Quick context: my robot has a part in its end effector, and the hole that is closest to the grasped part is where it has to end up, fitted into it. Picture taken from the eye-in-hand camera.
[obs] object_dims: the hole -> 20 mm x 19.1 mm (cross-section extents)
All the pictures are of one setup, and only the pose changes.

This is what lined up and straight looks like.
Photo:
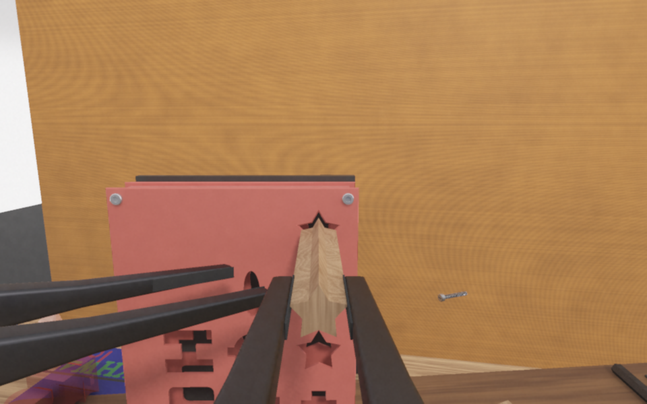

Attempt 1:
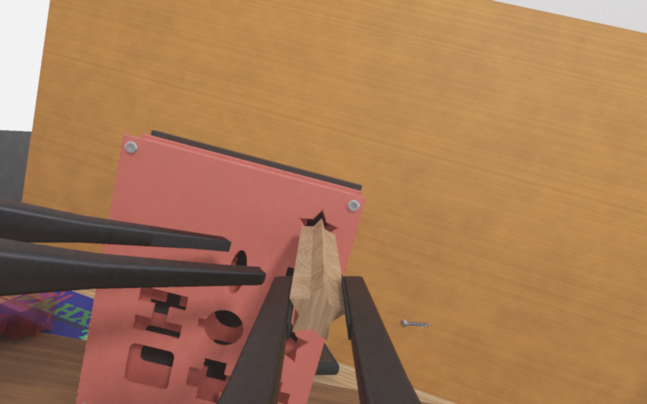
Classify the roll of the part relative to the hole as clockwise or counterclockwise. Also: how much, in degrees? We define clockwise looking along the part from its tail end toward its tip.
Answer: 0°
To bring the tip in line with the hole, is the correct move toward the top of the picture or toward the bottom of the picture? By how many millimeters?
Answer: 0.0 mm
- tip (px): (317, 235)
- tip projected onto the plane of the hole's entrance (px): (317, 229)
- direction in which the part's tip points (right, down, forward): [-0.01, -0.19, 0.98]

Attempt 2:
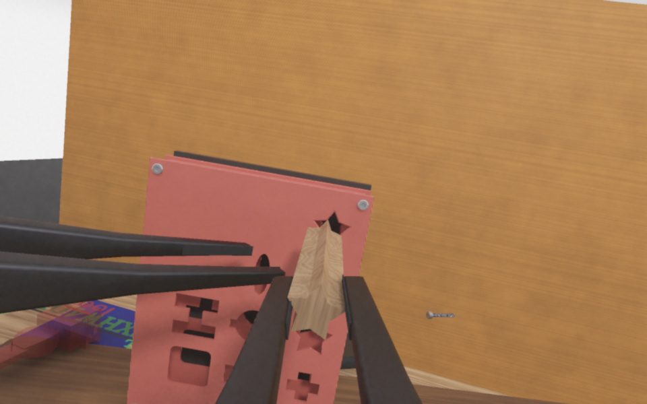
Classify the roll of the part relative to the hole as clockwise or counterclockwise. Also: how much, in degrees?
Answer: clockwise, 4°
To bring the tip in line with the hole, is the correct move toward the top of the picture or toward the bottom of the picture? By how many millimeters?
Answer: down, 3.4 mm
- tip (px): (323, 236)
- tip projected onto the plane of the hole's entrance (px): (325, 223)
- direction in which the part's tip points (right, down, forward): [0.04, -0.18, 0.98]

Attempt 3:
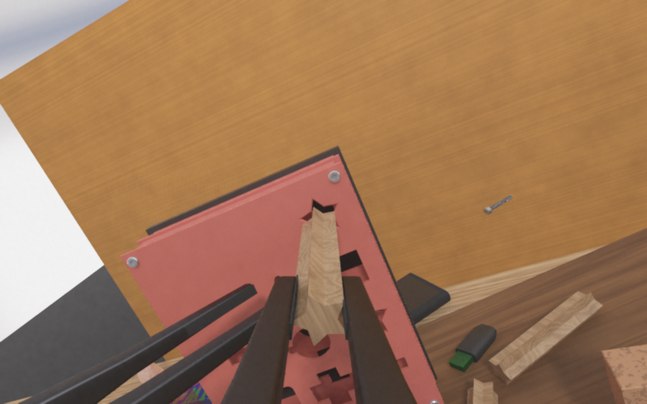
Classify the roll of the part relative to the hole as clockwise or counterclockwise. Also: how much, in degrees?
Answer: 0°
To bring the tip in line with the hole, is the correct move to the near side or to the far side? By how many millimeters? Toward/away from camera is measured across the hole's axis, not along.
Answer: far side, 0.5 mm
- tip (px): (320, 222)
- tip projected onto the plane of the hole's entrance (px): (320, 216)
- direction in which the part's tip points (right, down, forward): [0.00, -0.29, 0.96]

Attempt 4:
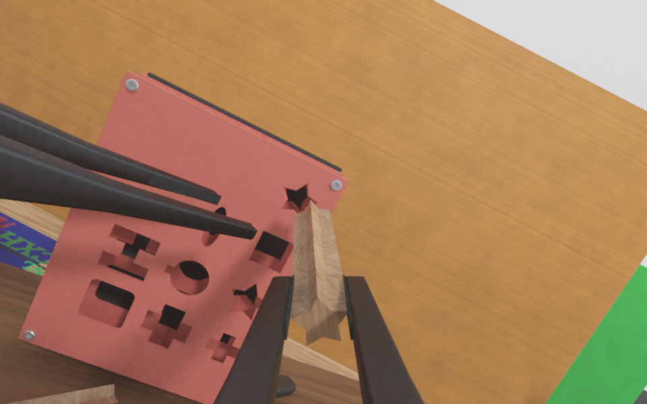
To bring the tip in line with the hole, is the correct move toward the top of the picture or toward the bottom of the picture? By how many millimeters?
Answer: up, 1.6 mm
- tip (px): (312, 217)
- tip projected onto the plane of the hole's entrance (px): (308, 203)
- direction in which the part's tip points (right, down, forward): [-0.05, -0.33, 0.94]

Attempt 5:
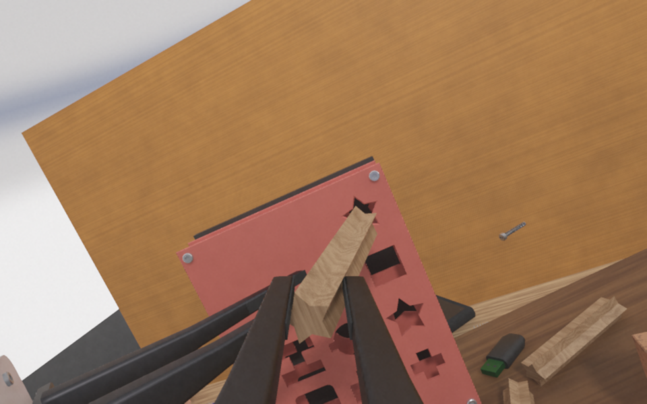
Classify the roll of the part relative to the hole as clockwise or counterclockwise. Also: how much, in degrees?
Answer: clockwise, 3°
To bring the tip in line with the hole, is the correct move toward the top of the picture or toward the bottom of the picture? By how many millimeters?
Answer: down, 2.0 mm
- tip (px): (362, 222)
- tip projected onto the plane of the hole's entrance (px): (356, 211)
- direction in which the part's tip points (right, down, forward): [0.28, -0.29, 0.91]

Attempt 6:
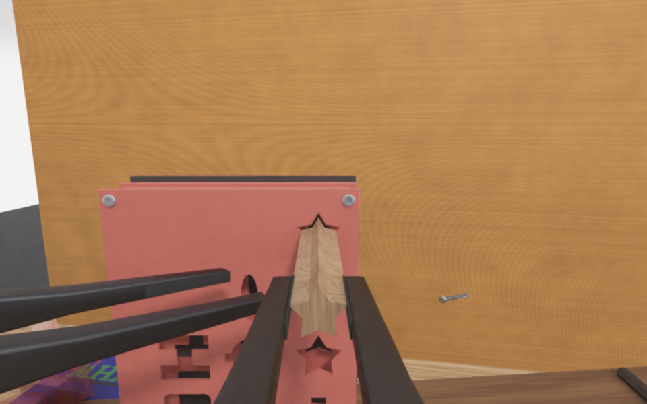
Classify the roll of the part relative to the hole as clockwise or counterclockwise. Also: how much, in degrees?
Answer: 0°
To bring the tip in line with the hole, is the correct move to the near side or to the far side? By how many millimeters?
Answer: near side, 0.4 mm
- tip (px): (318, 235)
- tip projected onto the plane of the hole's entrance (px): (318, 235)
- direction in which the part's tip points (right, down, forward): [-0.01, -0.19, 0.98]

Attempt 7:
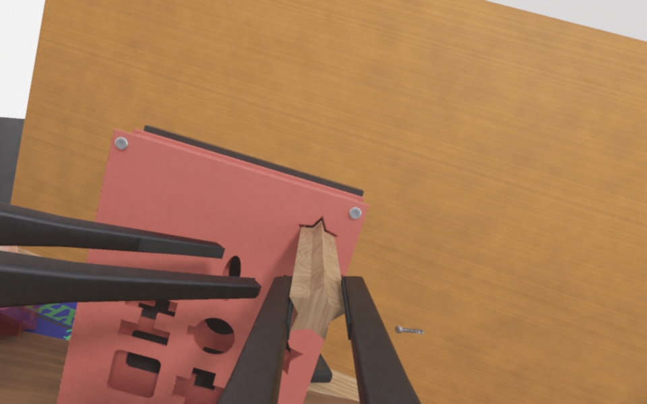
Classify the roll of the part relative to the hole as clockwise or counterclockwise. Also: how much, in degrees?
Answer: 0°
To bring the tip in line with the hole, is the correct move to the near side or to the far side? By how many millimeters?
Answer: far side, 0.1 mm
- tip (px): (316, 237)
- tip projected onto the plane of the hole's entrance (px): (316, 236)
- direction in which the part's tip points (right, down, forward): [-0.01, -0.17, 0.98]
